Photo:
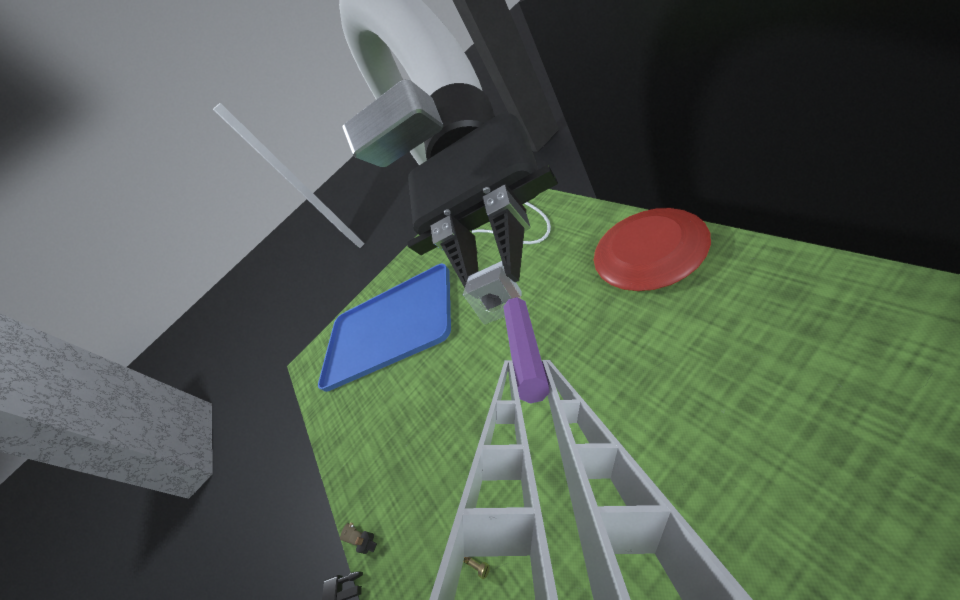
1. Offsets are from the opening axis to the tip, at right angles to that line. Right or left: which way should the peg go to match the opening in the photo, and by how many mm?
Left, 14.5 mm
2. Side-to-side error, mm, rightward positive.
14.5 mm
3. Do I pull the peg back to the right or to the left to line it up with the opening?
left
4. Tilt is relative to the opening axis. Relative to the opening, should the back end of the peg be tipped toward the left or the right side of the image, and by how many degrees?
Toward the left side, 9 degrees
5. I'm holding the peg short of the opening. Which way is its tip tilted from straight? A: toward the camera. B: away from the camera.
B
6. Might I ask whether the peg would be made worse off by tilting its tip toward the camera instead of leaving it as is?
No
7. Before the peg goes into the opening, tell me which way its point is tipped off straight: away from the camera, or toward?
Away
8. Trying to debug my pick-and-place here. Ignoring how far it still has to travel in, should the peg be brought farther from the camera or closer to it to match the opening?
Farther
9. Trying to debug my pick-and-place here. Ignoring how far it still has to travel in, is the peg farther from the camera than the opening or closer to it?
Closer
